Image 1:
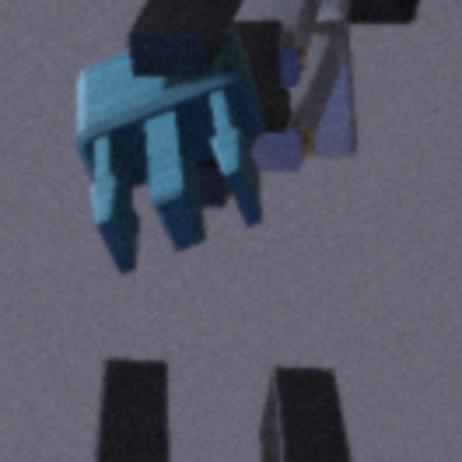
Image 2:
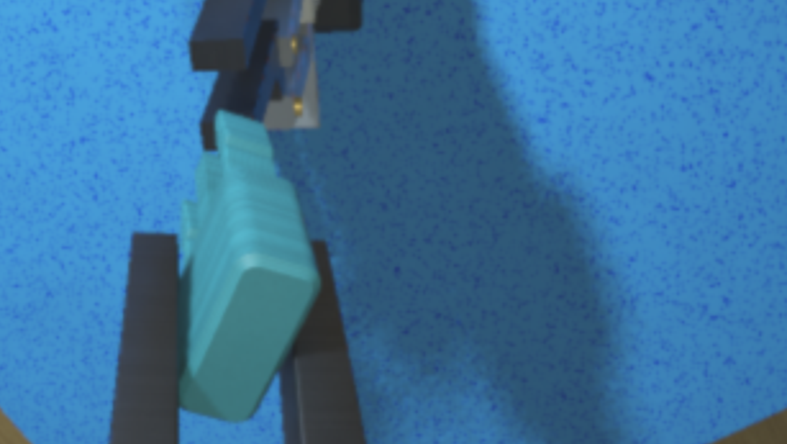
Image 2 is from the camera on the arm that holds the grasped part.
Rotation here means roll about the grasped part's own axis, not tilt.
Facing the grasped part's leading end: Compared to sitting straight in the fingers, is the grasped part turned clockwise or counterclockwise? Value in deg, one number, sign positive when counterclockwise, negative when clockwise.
15

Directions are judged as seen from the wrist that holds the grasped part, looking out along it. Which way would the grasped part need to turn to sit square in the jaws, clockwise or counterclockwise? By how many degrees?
counterclockwise, 15°
